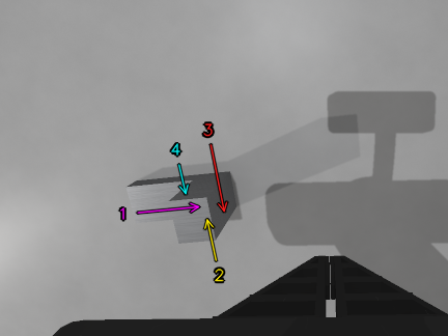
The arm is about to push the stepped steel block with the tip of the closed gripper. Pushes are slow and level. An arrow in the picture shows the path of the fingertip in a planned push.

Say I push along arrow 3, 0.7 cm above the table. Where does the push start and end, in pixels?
From (210, 144) to (224, 211)

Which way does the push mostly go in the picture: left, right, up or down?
down

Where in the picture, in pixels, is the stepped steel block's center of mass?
(192, 202)

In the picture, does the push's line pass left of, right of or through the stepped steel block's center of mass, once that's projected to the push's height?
Right of it

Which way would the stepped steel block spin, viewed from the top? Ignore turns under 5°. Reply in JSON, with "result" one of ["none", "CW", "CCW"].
{"result": "CW"}
